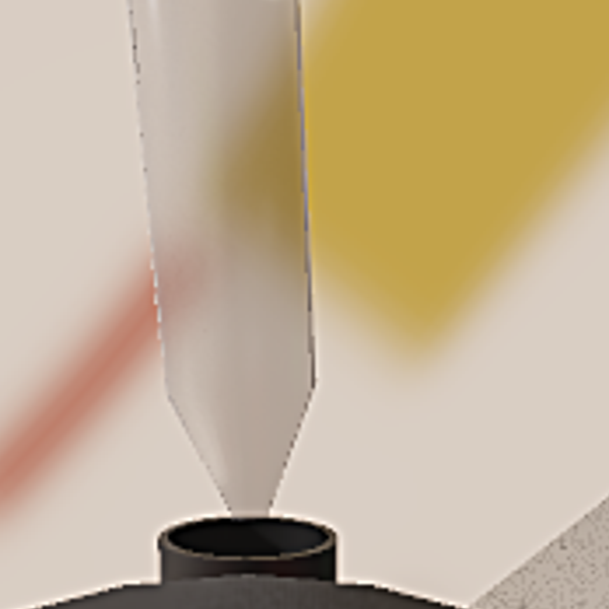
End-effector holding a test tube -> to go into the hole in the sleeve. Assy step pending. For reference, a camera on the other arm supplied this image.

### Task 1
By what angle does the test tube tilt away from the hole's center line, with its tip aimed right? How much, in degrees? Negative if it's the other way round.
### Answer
4
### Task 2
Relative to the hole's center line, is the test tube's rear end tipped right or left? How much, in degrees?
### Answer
Left, 4 degrees
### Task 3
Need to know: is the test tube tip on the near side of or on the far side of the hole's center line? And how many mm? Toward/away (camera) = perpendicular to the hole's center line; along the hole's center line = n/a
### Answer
Unclear from this view: probably between 7.0 mm to the near side and 5.0 mm to the far side. A closer look or another angle would help.
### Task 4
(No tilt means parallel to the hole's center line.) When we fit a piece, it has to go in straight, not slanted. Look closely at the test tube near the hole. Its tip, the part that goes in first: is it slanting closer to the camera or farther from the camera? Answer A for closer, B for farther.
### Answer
B
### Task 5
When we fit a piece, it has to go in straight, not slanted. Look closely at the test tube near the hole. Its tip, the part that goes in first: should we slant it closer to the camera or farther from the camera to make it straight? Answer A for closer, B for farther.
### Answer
A
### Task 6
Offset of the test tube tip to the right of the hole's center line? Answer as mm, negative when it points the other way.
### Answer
0.4
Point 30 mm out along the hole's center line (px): (247, 378)
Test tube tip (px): (250, 515)
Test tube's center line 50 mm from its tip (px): (230, 242)
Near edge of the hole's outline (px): (248, 557)
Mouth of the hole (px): (248, 535)
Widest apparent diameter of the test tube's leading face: 36 px
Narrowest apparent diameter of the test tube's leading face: 11 px
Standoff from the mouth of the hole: 3.9 mm
